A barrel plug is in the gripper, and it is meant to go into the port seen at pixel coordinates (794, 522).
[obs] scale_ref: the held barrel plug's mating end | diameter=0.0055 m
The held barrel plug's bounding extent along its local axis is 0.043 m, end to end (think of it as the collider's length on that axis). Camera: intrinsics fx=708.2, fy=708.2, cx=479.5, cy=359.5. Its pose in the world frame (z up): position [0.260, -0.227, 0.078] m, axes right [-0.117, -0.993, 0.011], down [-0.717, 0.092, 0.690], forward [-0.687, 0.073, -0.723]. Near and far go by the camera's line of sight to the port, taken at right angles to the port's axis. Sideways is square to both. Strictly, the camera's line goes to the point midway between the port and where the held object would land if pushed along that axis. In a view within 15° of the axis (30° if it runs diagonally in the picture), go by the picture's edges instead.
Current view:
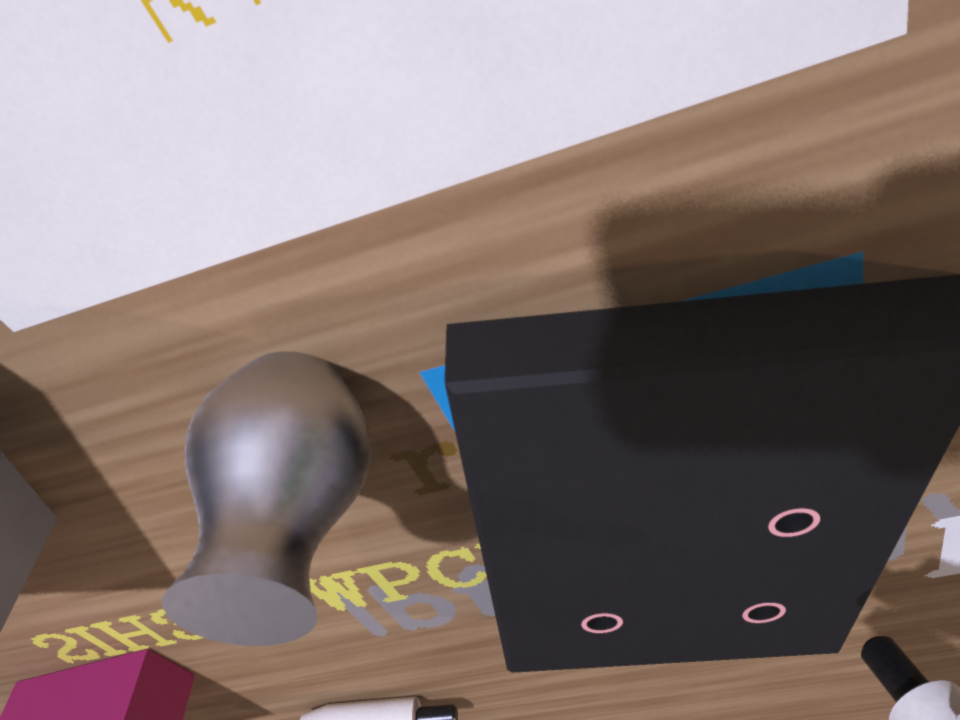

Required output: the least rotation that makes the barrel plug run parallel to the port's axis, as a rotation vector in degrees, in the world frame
[-11, -16, 0]

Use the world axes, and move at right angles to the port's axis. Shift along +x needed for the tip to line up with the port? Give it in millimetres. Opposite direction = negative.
10

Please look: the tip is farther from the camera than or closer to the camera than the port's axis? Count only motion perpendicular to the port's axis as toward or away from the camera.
farther

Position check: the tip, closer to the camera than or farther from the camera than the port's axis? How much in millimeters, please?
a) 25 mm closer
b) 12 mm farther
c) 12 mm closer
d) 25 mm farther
b

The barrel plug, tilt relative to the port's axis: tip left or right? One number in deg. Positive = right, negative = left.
-15.7

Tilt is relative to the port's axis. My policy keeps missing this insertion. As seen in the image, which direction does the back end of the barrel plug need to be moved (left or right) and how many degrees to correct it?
Left, 15.7 degrees

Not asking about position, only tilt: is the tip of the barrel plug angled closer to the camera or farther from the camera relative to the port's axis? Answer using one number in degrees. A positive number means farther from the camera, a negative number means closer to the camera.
10.8

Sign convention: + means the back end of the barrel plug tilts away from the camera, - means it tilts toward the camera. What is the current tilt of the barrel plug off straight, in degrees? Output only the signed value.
-10.8

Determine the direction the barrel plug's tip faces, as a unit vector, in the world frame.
[-0.27, 0.18, -0.95]

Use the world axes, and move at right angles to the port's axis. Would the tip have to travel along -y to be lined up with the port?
no

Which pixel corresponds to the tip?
(874, 644)

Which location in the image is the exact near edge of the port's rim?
(790, 513)

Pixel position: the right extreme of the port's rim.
(813, 517)

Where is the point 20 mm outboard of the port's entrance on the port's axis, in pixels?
(840, 643)

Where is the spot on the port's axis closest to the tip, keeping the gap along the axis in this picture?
(831, 618)

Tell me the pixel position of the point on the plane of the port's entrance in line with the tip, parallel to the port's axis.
(834, 551)
